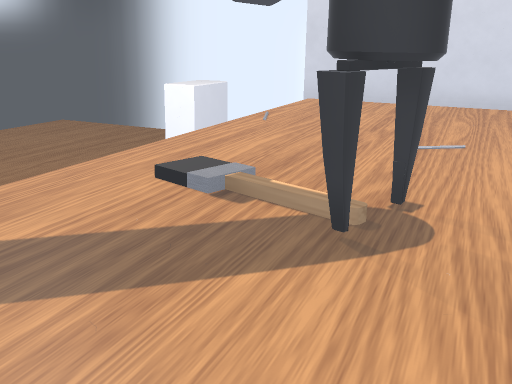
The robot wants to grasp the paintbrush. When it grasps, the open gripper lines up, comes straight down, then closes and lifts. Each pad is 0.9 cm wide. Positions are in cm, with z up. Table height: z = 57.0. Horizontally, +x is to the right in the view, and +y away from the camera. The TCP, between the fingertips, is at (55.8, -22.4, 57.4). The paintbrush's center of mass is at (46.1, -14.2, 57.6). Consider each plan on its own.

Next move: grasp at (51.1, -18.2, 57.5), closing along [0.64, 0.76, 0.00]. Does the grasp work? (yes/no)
yes

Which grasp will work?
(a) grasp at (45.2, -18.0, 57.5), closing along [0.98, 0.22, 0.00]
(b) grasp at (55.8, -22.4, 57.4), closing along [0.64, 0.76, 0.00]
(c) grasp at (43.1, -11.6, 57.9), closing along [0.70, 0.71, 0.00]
(c)

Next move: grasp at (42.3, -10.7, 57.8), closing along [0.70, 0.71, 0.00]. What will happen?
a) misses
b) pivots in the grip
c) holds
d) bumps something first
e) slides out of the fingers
c
